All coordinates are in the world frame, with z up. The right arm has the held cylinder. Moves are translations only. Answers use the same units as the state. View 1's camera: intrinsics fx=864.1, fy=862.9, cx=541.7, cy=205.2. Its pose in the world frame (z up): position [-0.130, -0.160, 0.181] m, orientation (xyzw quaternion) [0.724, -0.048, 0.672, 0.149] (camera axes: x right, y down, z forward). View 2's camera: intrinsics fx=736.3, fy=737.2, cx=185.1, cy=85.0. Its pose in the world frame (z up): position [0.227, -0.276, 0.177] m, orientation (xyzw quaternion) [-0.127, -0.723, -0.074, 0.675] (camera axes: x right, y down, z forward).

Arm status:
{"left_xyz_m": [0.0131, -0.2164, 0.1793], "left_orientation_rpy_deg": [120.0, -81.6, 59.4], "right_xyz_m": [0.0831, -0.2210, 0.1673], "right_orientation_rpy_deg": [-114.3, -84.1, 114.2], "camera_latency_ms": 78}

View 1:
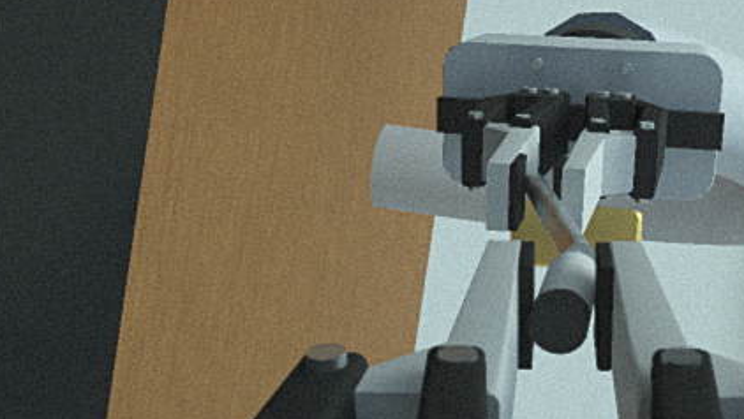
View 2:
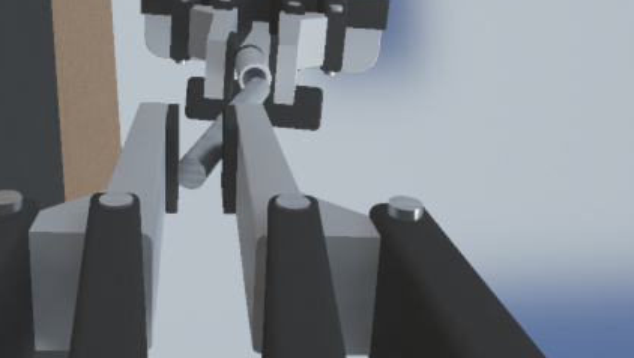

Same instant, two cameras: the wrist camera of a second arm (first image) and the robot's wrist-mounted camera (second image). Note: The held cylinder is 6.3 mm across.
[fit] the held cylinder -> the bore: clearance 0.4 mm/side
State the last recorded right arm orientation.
[-114.3, -84.1, 114.2]
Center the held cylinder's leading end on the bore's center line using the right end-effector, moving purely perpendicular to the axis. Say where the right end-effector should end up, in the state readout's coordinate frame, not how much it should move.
[0.0831, -0.2205, 0.1671]
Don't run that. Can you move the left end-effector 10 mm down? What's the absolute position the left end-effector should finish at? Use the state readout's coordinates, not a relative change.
[0.0131, -0.2164, 0.1693]
